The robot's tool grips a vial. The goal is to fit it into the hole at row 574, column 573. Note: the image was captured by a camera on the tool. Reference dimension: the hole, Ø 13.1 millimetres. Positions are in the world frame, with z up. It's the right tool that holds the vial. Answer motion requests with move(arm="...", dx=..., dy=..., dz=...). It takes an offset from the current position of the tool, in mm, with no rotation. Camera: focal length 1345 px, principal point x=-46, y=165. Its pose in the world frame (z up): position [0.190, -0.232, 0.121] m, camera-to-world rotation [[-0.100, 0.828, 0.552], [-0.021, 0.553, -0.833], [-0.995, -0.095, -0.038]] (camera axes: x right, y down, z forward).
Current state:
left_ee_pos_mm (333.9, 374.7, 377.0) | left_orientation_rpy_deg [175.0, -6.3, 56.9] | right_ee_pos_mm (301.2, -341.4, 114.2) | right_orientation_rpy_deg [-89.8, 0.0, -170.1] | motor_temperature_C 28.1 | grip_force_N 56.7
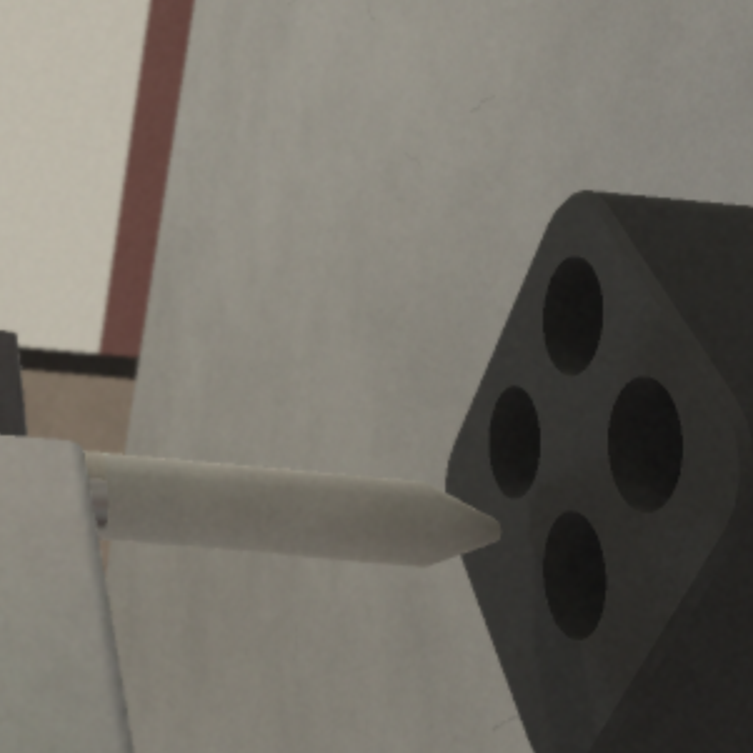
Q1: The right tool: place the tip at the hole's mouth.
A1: move(arm="right", dx=-3.9, dy=8.8, dz=-4.1)
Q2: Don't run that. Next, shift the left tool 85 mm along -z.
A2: move(arm="left", dx=0.0, dy=0.0, dz=-85.0)
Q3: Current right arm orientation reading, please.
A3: [-89.8, 0.0, -170.1]
